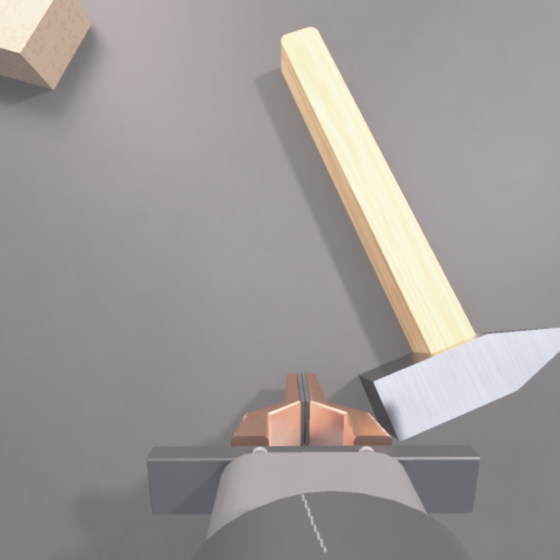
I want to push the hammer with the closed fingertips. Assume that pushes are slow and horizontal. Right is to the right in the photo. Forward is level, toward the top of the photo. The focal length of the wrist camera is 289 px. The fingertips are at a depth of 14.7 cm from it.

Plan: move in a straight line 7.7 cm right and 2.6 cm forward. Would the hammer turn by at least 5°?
No.

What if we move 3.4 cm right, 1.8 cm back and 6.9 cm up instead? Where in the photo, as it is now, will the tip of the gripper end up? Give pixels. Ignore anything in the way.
(449, 514)
